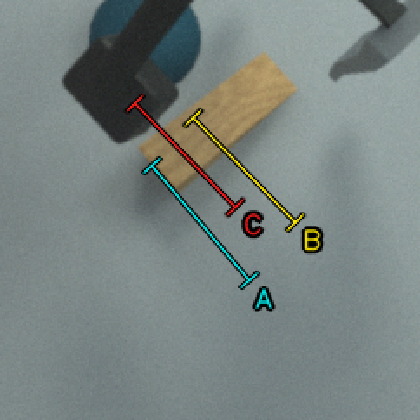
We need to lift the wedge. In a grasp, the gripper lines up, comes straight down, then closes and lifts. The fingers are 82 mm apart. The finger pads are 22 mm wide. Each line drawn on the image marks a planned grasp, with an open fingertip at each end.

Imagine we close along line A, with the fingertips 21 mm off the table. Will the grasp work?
No.
